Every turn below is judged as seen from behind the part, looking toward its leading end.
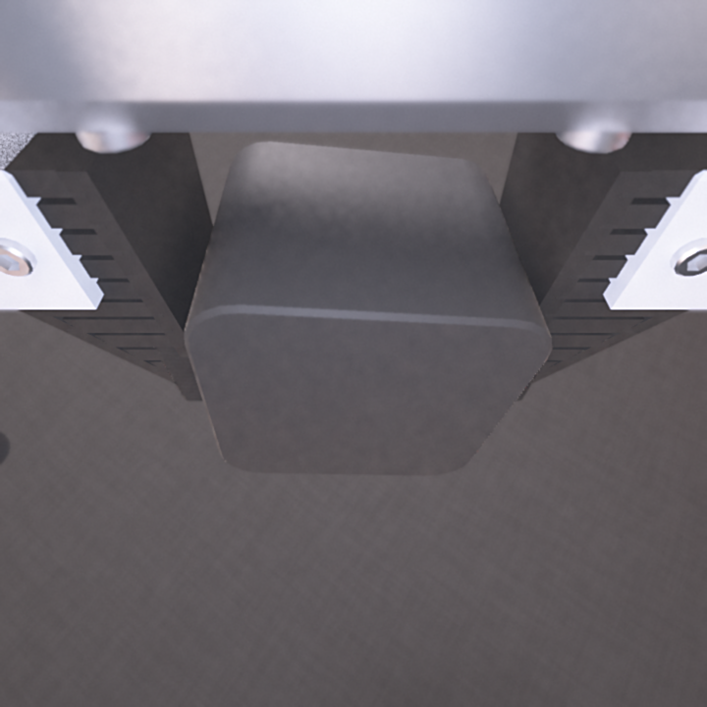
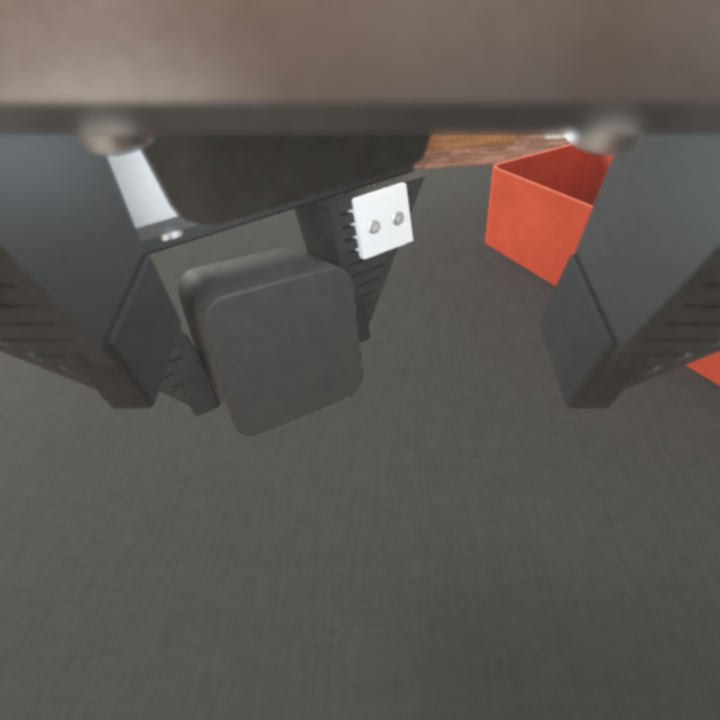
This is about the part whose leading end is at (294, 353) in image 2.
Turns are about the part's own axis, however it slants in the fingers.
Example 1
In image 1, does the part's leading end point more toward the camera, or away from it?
toward
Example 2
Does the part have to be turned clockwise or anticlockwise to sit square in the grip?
clockwise
